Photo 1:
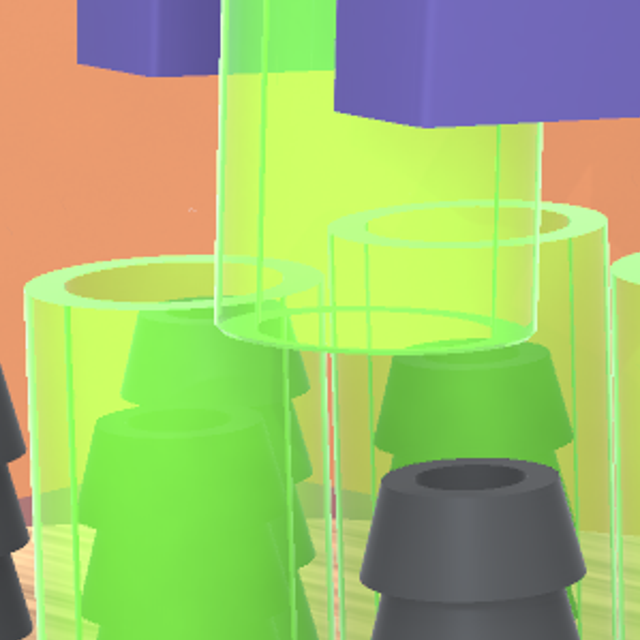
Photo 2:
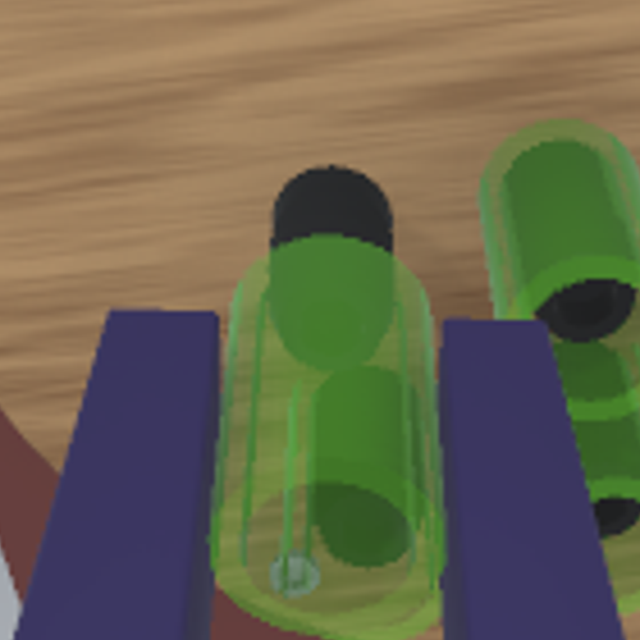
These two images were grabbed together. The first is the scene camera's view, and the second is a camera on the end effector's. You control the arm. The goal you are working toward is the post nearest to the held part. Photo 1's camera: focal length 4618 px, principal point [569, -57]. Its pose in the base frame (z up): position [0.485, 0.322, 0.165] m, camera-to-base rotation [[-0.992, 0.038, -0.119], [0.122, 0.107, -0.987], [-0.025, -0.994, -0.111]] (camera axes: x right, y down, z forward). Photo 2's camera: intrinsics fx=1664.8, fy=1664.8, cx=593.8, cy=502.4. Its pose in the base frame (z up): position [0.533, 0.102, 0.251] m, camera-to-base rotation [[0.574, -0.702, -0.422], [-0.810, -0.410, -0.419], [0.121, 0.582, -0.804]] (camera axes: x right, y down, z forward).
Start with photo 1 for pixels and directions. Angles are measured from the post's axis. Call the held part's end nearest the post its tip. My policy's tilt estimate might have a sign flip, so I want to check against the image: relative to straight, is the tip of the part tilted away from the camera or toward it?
The tip is tilted toward the camera.
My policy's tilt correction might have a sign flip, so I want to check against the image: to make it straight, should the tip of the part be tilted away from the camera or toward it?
The tip should be tilted away from the camera.
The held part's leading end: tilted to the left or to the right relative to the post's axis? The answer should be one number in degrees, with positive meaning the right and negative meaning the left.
-3
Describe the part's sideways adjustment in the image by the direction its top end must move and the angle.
Left, 3°
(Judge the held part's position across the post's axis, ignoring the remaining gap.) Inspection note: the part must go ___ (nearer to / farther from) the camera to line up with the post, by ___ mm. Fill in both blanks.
Farther from, 4 mm
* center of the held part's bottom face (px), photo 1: [375, 329]
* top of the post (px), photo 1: [470, 477]
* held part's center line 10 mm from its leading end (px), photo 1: [380, 155]
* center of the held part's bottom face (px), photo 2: [331, 320]
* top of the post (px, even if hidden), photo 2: [331, 327]
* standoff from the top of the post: 10 mm
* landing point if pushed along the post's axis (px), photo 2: [332, 271]
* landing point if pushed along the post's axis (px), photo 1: [380, 494]
